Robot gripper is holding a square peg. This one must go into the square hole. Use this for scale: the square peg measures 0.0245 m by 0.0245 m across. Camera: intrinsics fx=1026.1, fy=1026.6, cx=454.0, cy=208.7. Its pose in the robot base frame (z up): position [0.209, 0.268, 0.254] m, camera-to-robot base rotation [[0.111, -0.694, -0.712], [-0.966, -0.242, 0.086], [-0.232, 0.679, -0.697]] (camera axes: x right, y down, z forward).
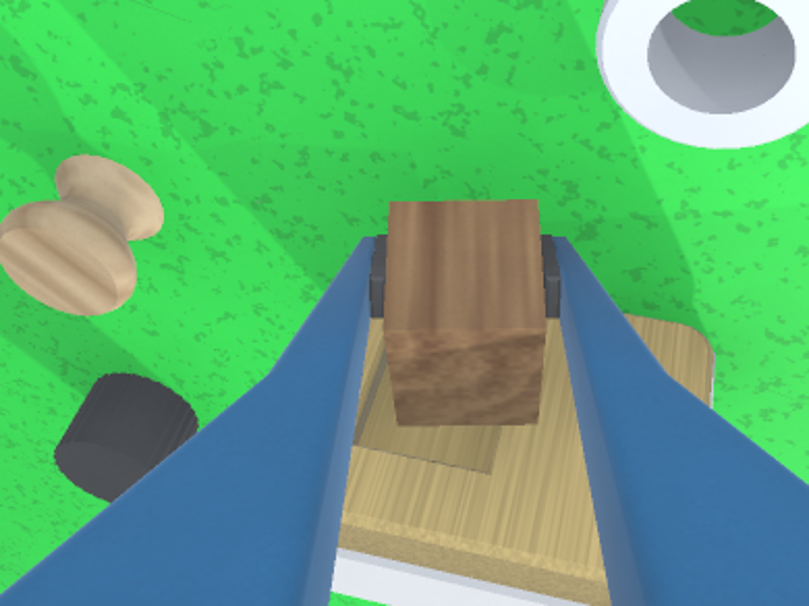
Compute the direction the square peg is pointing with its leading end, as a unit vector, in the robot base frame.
[-0.98, -0.10, -0.14]

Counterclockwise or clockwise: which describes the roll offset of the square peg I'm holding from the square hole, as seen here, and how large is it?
Counterclockwise, 13°.

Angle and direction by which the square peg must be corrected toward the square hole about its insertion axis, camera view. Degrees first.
13° clockwise

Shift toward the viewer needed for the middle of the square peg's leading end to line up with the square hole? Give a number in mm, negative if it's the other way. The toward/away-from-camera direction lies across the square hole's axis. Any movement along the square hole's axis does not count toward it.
3

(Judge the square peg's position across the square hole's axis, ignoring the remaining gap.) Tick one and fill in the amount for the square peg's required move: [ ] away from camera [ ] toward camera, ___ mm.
Toward camera, 3 mm

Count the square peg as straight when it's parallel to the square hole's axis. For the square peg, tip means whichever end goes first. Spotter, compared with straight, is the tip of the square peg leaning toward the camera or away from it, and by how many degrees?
Away from the camera, 8°

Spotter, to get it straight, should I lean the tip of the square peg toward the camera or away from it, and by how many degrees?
Toward the camera, 8°

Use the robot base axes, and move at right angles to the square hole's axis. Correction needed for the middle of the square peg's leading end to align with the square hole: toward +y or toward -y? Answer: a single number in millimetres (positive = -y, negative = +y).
-5

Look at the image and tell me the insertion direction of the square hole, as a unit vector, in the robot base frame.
[-0.99, -0.11, 0.00]

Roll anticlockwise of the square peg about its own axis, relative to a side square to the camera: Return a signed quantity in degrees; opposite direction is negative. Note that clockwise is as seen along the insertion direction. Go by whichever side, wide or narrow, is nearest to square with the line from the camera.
-1
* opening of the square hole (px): [434, 397]
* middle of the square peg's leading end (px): [467, 363]
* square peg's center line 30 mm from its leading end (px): [464, 270]
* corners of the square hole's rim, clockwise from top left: [388, 333], [513, 357], [486, 468], [349, 440]
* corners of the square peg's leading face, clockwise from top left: [401, 307], [531, 305], [538, 424], [397, 426]
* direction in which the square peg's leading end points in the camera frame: [0.02, 0.61, 0.79]
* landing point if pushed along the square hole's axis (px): [466, 384]
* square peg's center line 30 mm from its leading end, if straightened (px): [469, 250]
